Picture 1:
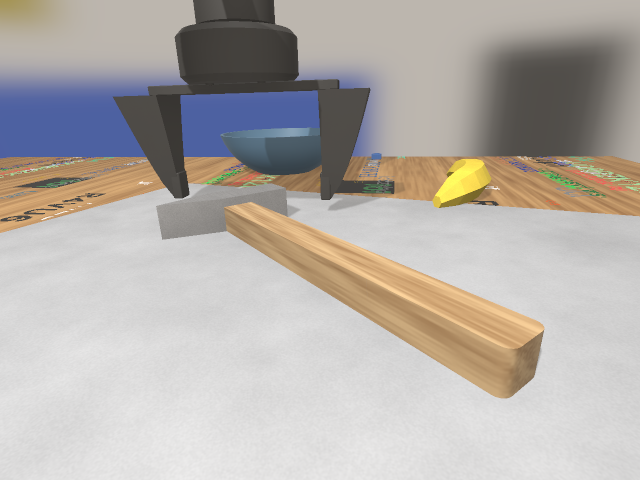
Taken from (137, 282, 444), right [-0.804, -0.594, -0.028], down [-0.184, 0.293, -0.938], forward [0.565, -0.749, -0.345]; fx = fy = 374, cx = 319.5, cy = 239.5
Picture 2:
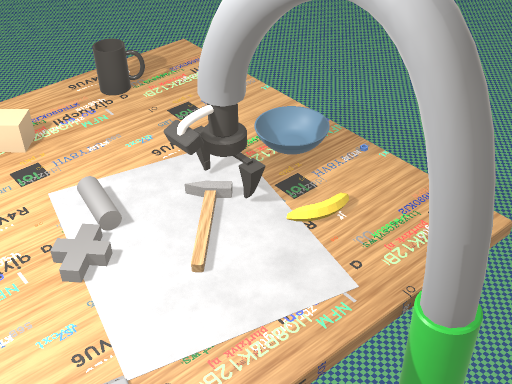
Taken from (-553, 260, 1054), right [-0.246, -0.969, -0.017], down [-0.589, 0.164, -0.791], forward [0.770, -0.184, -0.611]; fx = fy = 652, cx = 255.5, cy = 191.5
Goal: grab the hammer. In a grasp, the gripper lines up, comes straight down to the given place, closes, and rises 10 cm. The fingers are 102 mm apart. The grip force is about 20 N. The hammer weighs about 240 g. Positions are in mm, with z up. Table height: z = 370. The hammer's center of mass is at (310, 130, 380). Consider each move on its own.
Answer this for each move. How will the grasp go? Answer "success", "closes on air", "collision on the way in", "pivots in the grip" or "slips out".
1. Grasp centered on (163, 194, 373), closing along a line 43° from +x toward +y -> pivots in the grip
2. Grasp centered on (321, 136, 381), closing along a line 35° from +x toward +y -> success
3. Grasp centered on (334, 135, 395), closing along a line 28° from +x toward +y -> closes on air
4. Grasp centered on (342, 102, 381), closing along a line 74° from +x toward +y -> closes on air
